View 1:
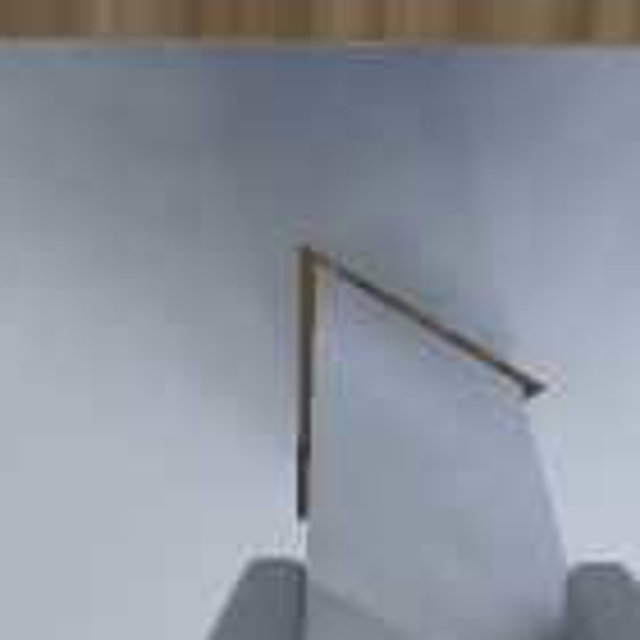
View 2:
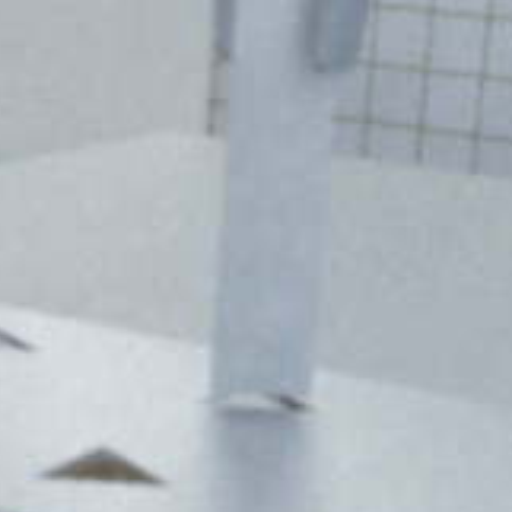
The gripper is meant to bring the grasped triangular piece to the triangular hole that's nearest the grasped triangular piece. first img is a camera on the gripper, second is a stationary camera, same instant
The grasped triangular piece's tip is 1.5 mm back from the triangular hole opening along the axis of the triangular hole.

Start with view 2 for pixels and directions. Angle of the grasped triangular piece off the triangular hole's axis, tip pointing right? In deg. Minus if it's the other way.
0
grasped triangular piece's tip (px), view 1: [383, 381]
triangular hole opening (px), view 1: [382, 386]
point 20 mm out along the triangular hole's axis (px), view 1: [390, 471]
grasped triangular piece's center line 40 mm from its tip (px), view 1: [396, 577]
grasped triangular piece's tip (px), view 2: [257, 386]
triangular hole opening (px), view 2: [254, 397]
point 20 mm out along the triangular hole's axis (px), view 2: [265, 264]
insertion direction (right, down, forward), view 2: [-0.06, 0.98, 0.20]
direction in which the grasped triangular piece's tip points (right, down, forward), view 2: [-0.05, 0.98, 0.20]
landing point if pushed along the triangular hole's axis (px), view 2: [256, 396]
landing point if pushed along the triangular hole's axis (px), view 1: [382, 375]
